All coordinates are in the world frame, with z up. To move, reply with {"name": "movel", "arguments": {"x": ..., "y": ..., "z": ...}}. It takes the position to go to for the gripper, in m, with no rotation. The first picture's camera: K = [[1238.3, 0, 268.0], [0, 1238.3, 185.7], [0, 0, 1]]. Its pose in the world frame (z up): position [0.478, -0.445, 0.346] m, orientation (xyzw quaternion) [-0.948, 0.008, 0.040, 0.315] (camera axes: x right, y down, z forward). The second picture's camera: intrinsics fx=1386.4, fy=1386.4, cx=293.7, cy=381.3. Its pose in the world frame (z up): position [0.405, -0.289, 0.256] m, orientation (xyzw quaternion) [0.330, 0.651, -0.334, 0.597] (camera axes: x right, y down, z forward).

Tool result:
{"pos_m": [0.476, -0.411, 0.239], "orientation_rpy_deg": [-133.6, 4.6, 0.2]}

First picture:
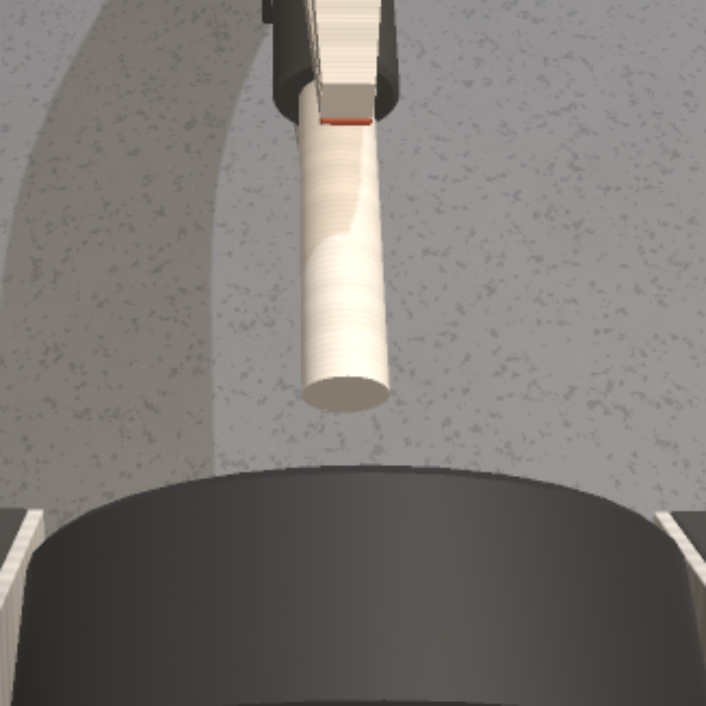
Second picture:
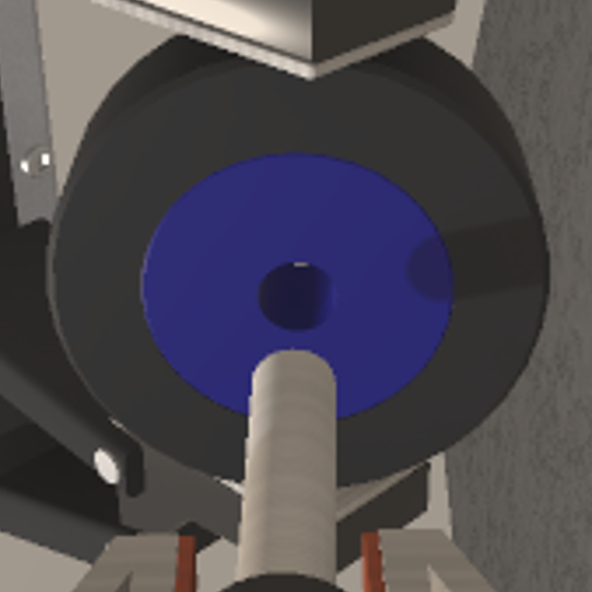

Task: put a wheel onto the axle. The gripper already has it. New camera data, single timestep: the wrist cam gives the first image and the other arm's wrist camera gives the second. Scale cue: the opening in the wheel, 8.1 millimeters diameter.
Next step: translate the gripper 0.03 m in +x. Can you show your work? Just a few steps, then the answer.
Now at [0.476, -0.411, 0.239]
Move by [0.030, 0.000, 0.000]
x: 0.476 + 0.030 = 0.506
y: -0.411 + 0.000 = -0.411
z: 0.239 + 0.000 = 0.239
Answer: {"name": "movel", "arguments": {"x": 0.506, "y": -0.411, "z": 0.239}}
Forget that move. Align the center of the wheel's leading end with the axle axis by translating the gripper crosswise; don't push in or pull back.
{"name": "movel", "arguments": {"x": 0.476, "y": -0.411, "z": 0.239}}
